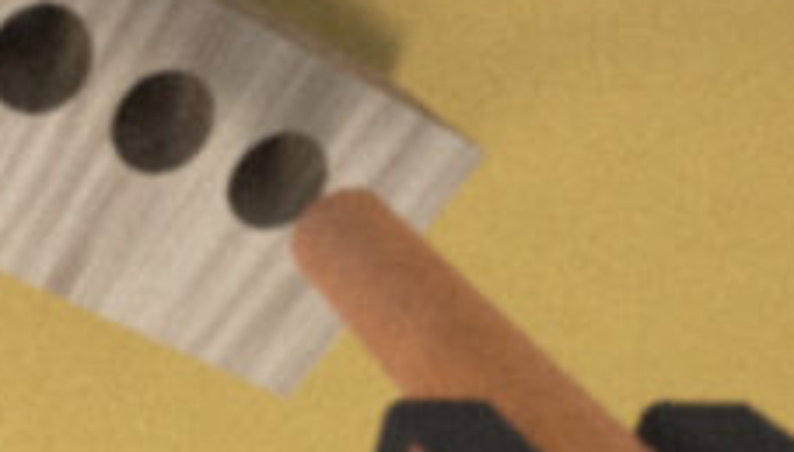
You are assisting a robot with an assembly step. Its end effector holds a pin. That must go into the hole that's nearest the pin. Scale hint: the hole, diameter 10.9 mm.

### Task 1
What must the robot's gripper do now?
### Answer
Move the pin 1.4 mm down in the image. Then push it straight in.
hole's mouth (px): (277, 182)
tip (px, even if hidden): (336, 231)
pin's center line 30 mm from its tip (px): (491, 396)
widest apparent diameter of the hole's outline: 112 px
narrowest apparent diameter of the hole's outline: 87 px
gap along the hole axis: 15.8 mm
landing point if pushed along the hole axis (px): (282, 169)
